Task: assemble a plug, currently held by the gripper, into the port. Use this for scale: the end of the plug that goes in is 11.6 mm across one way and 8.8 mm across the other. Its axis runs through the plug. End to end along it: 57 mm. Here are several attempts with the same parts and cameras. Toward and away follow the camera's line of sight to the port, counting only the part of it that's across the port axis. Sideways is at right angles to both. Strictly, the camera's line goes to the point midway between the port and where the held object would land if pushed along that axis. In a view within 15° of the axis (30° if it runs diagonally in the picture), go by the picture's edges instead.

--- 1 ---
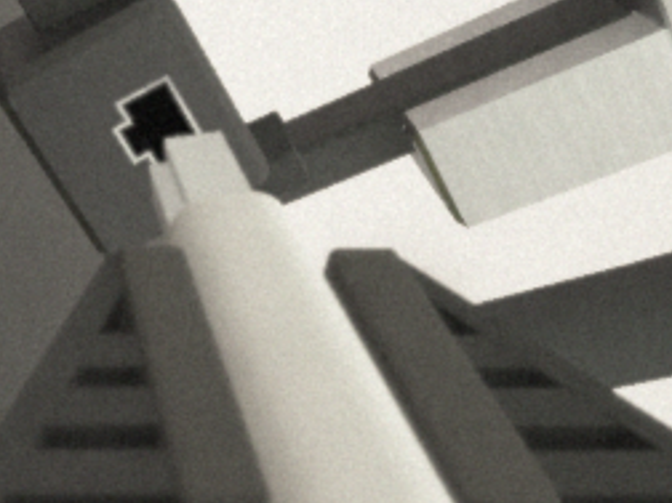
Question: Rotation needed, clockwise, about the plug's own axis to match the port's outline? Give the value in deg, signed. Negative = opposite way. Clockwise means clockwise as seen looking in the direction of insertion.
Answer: -22

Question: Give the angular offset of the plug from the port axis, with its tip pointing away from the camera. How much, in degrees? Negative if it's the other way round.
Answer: 0

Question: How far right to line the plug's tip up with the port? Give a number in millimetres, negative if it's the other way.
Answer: -0.7

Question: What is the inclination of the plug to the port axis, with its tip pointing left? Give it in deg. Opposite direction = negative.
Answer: -3

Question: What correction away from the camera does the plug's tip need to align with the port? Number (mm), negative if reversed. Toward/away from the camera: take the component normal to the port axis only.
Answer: 1.4
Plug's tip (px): (195, 175)
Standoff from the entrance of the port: 16.4 mm

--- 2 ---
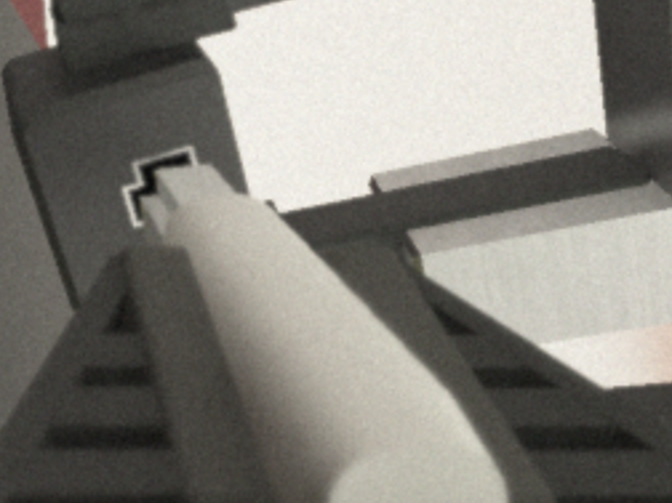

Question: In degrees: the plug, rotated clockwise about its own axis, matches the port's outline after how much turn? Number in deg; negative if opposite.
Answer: -11

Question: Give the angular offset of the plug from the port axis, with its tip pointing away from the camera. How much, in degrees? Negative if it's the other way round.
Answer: 11

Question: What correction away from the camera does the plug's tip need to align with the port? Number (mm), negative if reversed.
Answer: 2.7
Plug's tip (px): (186, 211)
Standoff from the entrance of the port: 8.1 mm

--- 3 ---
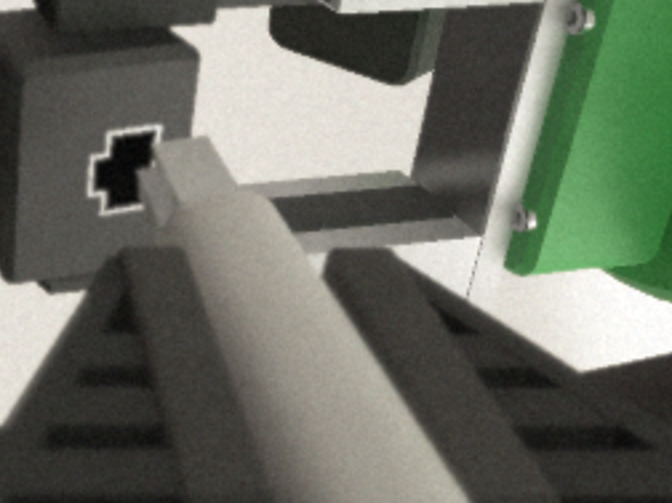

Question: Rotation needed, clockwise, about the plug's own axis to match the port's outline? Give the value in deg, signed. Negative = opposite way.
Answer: 11

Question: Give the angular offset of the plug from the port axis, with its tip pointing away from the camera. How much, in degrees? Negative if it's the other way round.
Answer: 12

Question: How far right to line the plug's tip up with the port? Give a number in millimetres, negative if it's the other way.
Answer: -4.1

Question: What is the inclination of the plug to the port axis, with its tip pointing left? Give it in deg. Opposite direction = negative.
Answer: -11

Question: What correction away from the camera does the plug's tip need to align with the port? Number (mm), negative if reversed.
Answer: 4.4
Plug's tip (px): (183, 179)
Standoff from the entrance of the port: 12.6 mm

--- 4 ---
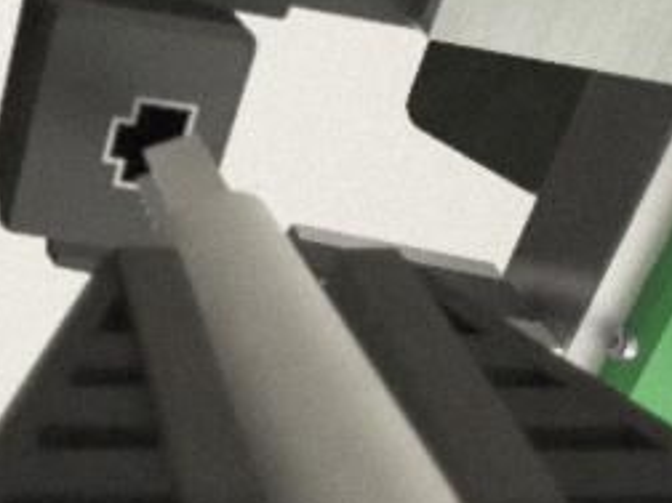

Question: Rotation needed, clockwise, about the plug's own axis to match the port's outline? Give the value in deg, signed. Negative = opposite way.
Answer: 32

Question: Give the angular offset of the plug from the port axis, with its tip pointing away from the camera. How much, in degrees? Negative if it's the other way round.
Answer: 0

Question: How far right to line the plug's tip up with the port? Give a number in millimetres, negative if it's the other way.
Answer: -1.4

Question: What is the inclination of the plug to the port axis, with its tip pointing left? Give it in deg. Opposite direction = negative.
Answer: 0

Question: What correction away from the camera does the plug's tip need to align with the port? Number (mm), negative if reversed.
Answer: -1.2
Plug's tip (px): (183, 179)
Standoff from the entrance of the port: 7.8 mm

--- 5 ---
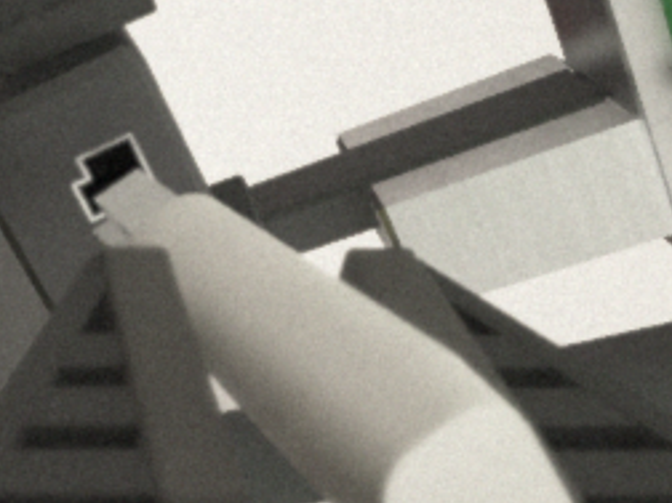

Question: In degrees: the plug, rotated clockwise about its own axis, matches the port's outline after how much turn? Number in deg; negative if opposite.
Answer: 4

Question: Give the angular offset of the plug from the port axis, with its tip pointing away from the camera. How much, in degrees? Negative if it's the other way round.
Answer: 9

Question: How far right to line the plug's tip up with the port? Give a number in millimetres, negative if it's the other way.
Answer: -0.1

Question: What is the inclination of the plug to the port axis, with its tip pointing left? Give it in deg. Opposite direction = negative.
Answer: 13

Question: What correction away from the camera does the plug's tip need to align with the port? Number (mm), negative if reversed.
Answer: 0.0
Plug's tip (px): (139, 220)
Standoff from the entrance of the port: 9.3 mm
